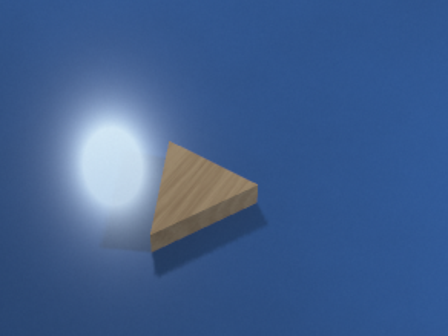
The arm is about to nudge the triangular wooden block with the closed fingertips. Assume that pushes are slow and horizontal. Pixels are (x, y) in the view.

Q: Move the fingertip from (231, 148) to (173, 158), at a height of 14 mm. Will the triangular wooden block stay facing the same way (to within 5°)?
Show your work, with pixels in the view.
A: In the view, it goes mostly left.
The center of mass is at (192, 194).
The push's line passes above the center of mass.
Pushing left, above the center of mass, turns it counterclockwise.
Answer: No
